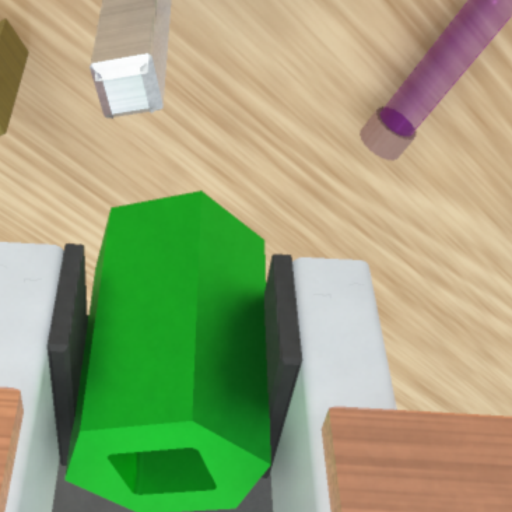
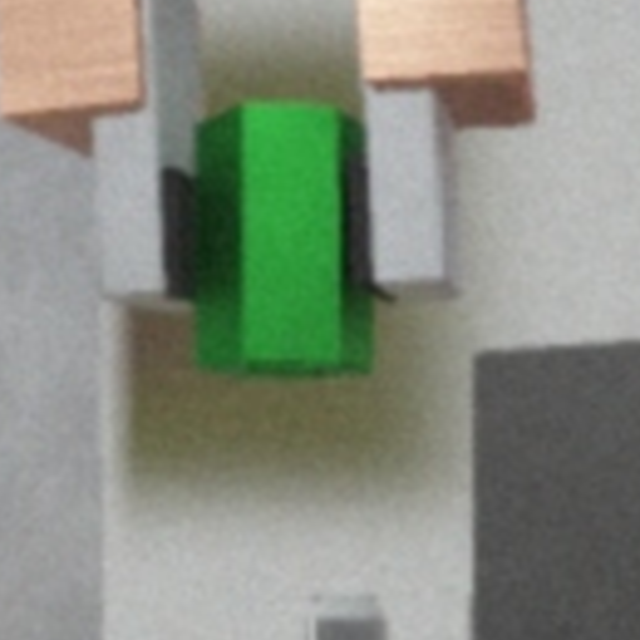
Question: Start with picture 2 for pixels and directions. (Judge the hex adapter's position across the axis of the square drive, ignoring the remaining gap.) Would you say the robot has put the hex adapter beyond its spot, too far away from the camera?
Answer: Yes
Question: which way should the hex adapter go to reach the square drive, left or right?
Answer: right
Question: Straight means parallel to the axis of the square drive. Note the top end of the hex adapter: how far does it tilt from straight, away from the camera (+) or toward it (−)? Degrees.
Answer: 3°
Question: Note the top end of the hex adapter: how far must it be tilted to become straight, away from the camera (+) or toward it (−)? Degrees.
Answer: -3°
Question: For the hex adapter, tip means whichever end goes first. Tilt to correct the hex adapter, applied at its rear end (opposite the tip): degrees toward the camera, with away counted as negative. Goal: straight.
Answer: 3°
